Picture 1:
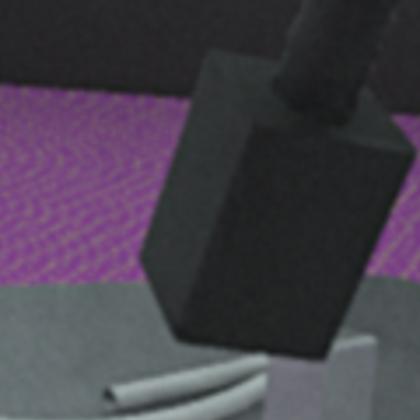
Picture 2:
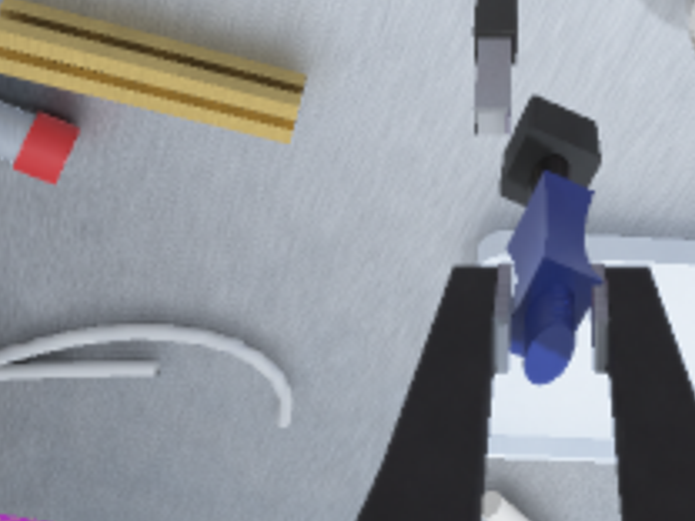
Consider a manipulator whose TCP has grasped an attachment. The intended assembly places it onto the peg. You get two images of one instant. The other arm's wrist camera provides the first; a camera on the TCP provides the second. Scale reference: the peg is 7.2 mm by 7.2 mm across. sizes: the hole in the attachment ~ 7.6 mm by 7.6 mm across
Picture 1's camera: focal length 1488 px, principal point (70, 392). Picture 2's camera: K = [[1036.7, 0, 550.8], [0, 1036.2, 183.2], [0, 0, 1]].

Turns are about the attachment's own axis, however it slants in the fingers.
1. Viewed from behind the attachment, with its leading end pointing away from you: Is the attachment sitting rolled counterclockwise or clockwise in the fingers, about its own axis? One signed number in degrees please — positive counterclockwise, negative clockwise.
-25
